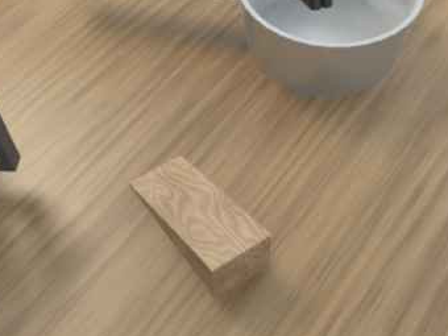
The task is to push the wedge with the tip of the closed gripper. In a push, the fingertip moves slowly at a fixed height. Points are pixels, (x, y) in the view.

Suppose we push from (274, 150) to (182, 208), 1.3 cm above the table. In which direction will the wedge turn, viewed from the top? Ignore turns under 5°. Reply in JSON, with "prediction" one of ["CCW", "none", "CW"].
{"prediction": "CCW"}
